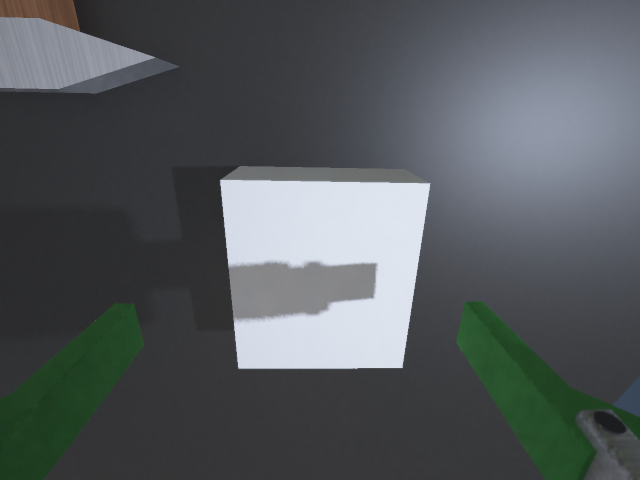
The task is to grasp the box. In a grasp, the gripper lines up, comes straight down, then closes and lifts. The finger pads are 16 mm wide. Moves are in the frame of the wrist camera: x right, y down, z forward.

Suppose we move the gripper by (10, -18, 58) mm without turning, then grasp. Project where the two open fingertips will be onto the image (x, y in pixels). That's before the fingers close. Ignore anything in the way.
(225, 259) and (428, 258)

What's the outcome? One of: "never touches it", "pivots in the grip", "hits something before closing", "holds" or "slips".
holds

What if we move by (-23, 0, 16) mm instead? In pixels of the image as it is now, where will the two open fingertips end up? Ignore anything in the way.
(102, 313) and (380, 311)
